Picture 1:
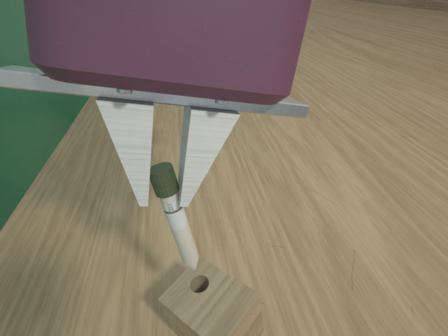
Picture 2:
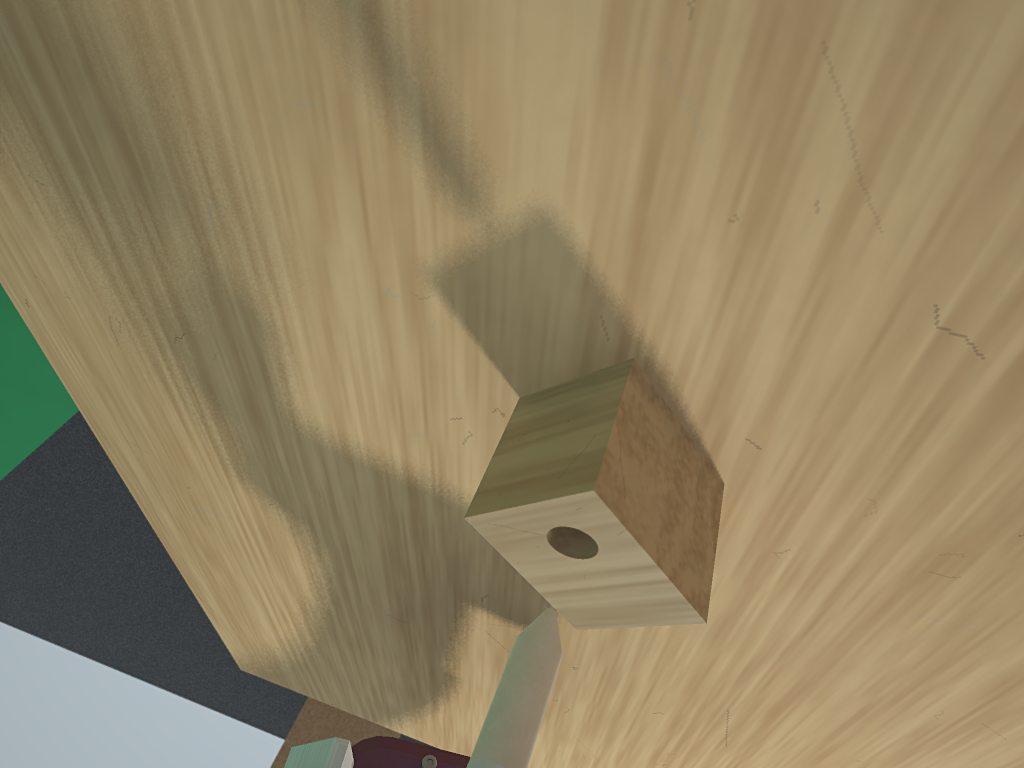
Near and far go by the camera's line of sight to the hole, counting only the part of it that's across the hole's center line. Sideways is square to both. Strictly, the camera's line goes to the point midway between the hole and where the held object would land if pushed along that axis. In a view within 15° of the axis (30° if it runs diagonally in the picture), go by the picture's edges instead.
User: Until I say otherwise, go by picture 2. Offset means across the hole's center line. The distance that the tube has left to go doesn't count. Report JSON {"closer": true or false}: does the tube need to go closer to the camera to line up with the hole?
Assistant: {"closer": true}
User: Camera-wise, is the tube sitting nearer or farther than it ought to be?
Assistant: farther
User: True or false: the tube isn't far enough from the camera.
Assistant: False
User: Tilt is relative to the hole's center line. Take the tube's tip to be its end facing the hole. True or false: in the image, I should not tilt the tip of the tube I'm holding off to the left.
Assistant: False
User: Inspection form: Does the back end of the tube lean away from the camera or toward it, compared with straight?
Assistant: The back end leans 6.6° toward the camera.
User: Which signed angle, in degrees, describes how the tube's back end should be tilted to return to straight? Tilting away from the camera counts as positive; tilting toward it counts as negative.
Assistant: +6.6°
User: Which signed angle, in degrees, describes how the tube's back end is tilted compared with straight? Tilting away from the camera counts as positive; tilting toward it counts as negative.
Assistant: -6.6°
